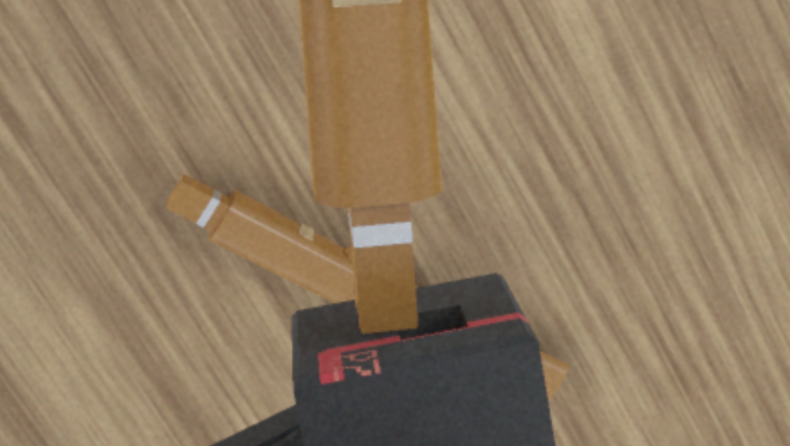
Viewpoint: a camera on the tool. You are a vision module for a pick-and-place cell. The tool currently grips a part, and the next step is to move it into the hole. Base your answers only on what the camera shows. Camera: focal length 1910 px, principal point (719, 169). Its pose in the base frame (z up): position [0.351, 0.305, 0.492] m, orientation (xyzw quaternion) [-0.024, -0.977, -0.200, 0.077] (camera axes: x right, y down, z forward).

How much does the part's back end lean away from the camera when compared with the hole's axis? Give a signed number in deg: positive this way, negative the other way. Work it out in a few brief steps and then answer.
If it were straight, the part would be seen about 77° from end-on
It's seen about 70° from end-on
Its back end leans 77 - 70 = 7° nearer to the camera, so its tip points further from the camera
Answer: -7
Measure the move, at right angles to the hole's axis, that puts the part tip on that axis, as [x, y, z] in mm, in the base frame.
[-3.1, -0.4, 0.4]
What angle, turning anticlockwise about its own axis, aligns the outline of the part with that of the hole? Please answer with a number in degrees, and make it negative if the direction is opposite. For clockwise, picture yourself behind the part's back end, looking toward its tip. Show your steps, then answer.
Across its tip, its midline runs from (358, 319) to (414, 313)
Matched to the hole, that would run from (358, 319) to (414, 313)
So it's rolled about 0°
Answer: 0
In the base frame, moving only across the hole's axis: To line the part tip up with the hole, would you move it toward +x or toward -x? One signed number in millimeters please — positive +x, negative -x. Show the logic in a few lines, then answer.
Move to the right ≈ 3.1 mm, along [-0.99, -0.07, -0.07]
Move further from the camera ≈ -0.6 mm, along [0.05, 0.23, -0.97]
x: 3.1 × -0.99 + -0.6 × 0.05 = -3.1 mm
Answer: -3.1
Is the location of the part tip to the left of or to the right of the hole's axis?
left
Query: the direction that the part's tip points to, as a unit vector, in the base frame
[0.01, 0.99, 0.11]
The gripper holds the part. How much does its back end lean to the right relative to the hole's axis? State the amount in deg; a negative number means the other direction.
+6
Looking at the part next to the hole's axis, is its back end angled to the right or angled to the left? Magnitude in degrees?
right, 6°
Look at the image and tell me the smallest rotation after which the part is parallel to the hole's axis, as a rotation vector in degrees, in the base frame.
[7, -1, 6]
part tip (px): (386, 316)
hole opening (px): (430, 322)
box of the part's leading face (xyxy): [355, 299, 418, 334]
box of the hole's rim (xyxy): [394, 304, 468, 340]
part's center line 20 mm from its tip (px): (366, 51)
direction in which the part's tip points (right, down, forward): [0.02, 0.96, 0.28]
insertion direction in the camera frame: [0.14, 0.97, 0.19]
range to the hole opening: 14.3 cm
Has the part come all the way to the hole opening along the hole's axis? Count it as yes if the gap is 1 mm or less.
yes
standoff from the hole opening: 0.9 mm
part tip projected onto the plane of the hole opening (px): (388, 327)
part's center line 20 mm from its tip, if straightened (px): (338, 48)
